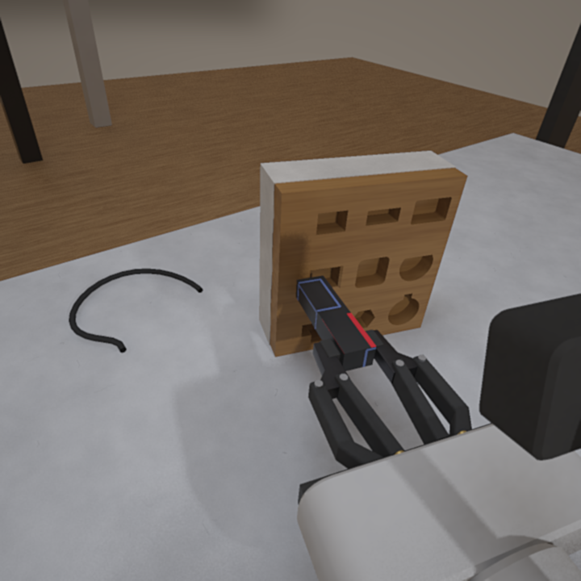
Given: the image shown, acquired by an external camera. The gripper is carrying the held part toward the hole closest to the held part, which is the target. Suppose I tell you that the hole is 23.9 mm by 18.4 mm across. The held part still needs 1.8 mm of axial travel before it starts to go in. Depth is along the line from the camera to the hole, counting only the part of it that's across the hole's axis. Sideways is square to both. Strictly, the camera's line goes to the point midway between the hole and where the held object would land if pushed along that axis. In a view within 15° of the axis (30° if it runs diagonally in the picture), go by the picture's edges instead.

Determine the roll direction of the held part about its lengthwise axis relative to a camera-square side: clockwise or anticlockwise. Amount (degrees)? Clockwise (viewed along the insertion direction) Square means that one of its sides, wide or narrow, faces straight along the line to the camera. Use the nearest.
Clockwise, 31°
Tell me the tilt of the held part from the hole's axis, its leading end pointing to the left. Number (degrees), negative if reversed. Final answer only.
2
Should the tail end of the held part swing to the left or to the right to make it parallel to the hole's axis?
Left
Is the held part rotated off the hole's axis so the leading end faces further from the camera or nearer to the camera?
Further
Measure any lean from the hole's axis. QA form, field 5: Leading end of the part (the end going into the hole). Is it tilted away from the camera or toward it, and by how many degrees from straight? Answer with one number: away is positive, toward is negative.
2°
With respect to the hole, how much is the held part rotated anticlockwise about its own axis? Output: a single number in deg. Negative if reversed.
0
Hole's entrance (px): (325, 280)
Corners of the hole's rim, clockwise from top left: (311, 272), (341, 267), (338, 287), (309, 292)
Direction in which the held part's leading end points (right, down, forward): [-0.33, -0.55, 0.77]
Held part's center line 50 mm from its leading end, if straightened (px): (335, 330)
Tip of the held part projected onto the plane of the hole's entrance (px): (308, 284)
